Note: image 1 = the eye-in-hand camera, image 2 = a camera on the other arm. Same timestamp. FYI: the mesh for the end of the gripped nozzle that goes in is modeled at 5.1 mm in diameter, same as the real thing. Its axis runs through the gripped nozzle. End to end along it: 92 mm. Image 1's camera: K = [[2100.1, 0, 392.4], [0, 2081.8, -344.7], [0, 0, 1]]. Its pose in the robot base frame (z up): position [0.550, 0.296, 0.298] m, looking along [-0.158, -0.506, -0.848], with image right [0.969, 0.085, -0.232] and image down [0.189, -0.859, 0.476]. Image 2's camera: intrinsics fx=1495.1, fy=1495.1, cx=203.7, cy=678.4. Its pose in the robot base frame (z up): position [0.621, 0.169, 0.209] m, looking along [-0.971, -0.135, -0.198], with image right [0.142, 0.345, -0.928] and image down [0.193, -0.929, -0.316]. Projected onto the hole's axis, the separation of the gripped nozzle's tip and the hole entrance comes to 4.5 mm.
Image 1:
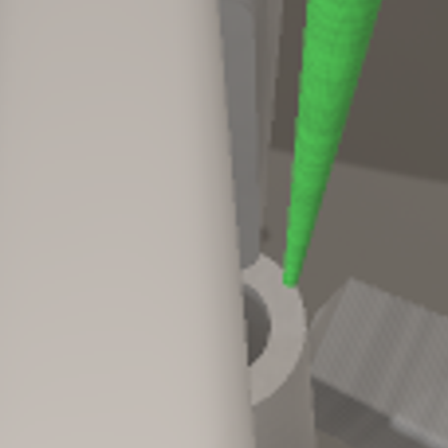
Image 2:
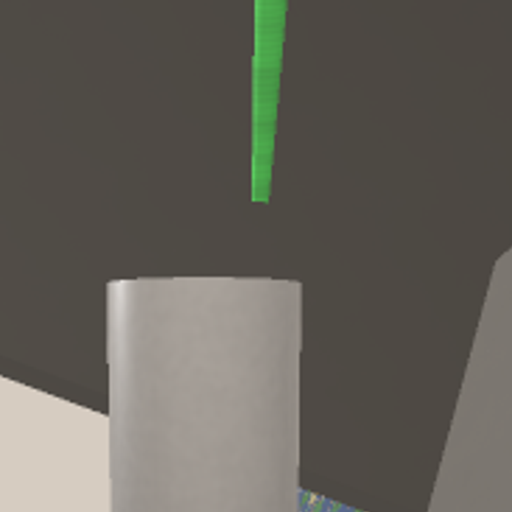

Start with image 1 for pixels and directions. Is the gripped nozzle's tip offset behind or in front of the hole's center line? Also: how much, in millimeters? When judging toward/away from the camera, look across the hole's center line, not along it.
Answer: Behind, 0.6 mm
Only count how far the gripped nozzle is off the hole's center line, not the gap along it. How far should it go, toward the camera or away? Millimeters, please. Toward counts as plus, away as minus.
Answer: +0.6 mm
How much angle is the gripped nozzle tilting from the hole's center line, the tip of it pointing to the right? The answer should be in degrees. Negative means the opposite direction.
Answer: -6
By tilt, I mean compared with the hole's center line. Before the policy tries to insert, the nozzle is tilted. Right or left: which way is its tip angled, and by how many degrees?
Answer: Left, 6 degrees
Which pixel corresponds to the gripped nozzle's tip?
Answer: (290, 280)
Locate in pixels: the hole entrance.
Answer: (218, 327)
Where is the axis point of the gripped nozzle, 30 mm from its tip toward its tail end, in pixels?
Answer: (330, 73)
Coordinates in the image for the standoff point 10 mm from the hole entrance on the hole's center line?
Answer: (208, 269)
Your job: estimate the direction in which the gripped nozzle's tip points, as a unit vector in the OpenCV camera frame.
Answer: [-0.11, 0.63, 0.76]
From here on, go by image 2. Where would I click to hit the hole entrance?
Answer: (204, 283)
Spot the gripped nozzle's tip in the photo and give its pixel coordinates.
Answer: (260, 201)
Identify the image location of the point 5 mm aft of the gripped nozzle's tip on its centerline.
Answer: (264, 113)
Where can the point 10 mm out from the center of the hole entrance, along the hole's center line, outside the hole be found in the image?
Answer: (204, 118)
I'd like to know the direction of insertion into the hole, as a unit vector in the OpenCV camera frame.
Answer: [0.00, 0.98, 0.20]
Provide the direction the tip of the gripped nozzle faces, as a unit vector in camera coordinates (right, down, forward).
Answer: [-0.04, 0.95, 0.30]
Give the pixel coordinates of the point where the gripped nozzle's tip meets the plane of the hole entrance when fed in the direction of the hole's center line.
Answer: (259, 279)
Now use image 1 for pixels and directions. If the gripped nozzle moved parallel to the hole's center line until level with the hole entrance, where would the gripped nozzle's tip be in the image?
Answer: (293, 306)
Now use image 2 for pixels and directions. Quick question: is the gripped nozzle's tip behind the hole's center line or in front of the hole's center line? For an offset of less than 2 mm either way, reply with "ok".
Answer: In front
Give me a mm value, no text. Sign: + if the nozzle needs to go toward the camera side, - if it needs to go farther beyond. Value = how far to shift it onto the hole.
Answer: -4.2
